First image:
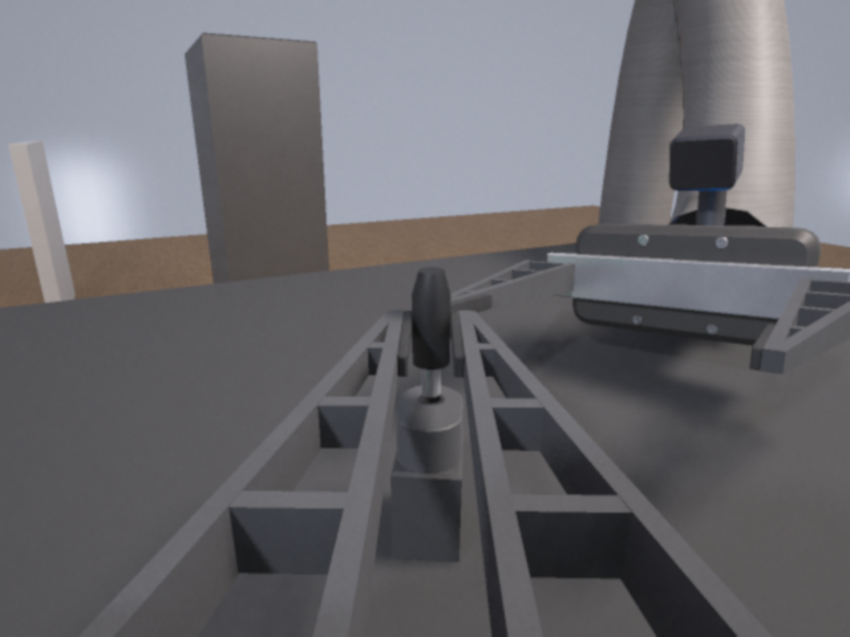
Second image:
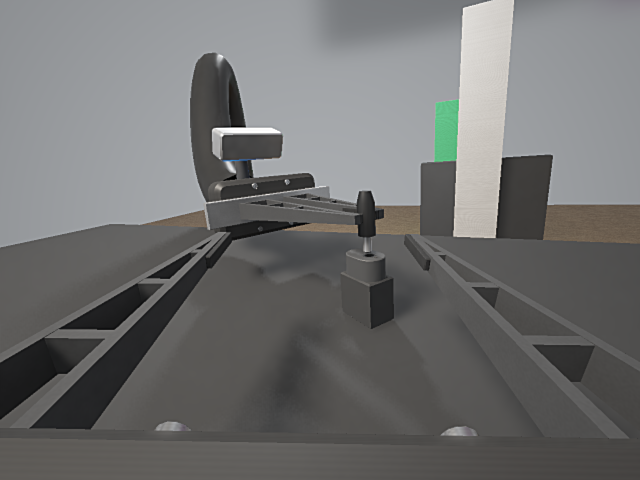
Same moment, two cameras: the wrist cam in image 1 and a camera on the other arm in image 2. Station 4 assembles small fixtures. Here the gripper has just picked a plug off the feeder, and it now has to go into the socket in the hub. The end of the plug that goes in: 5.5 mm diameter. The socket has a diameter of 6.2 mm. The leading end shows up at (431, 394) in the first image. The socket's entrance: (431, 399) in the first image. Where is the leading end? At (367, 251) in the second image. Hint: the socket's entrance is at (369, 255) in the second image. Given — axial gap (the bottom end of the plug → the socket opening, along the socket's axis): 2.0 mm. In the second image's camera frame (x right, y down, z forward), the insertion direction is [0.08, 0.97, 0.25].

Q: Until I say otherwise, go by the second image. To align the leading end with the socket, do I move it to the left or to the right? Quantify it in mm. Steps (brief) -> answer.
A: Leading end at (367, 251), socket at (369, 255)
Gap along the axis ≈ 2.0 mm
Pushed straight in, it lands at (367, 255)
Its miss has a component of 1.3 px to the left
Scale that way ≈ 1.59 px/mm
Offset = 1.3 / 1.59 = 0.8 mm
=> 0.8 mm right
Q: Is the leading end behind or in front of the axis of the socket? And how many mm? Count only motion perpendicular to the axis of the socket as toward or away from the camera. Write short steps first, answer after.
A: The second image: leading end at (367, 251), socket at (369, 255)
The first image: leading end at (431, 394), socket at (431, 399)
Let g be the gap along the axis, d the offset away from the second image's camera, and s the offset to the right in the second image
s ≈ -0.8 mm
In the second image it looks 2.2 mm out along the axis: 0.95 g + 0.32 d = 2.2
In the first image it looks -0.1 mm across the axis (right is positive): -0.71 d - 0.71 s = -0.1
Solving: g = 2.0 mm, d = 0.9 mm
=> 0.9 mm behind
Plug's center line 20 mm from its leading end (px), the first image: (431, 333)
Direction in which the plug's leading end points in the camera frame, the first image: [0.00, 0.94, 0.35]
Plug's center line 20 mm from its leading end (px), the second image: (366, 221)
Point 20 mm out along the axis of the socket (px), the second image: (368, 224)
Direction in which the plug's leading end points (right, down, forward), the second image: [0.09, 0.97, 0.22]
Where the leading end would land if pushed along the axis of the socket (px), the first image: (431, 401)
